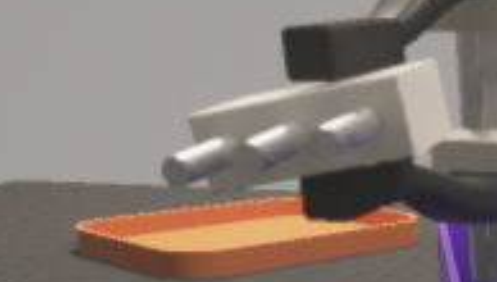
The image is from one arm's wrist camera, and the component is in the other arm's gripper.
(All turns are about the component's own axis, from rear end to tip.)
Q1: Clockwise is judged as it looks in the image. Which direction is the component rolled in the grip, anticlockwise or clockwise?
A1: Anticlockwise

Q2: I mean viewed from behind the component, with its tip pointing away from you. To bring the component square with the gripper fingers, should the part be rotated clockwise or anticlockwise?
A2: Anticlockwise

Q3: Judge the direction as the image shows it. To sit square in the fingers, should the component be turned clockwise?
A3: Yes
